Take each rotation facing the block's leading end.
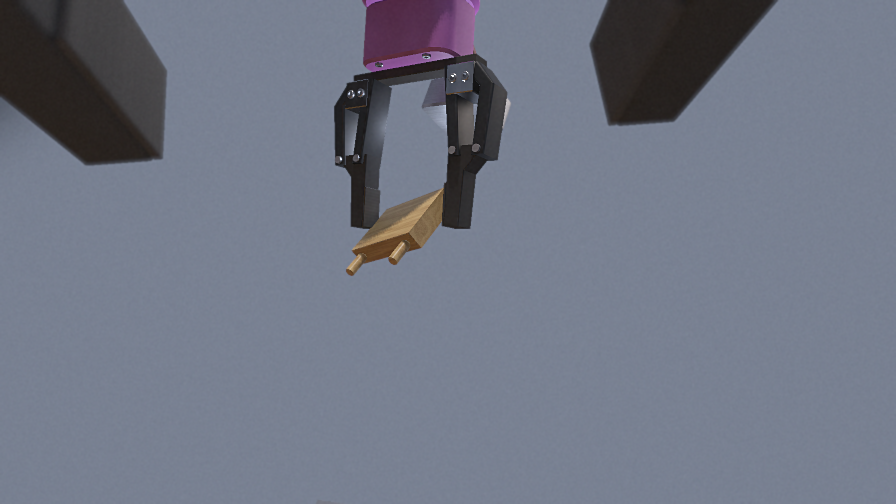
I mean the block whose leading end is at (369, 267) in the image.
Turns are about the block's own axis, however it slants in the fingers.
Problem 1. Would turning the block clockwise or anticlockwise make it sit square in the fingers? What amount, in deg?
19 degrees clockwise
